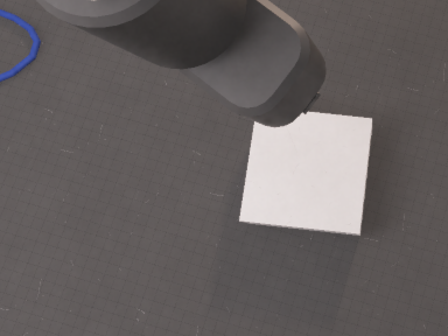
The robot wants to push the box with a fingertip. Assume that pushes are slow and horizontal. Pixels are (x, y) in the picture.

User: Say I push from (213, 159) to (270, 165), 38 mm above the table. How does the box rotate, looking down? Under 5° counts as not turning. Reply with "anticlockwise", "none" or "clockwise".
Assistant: none
